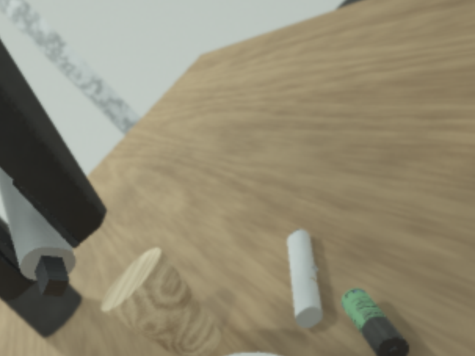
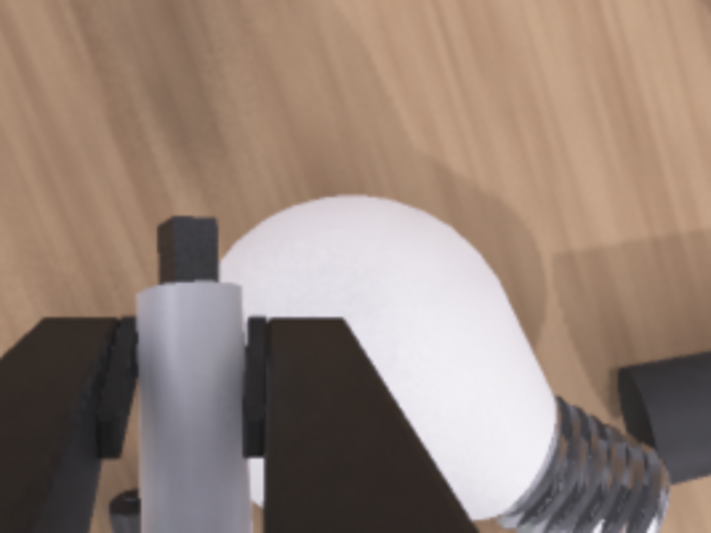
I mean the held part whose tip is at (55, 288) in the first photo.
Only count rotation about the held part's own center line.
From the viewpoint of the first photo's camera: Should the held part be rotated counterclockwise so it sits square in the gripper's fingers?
no
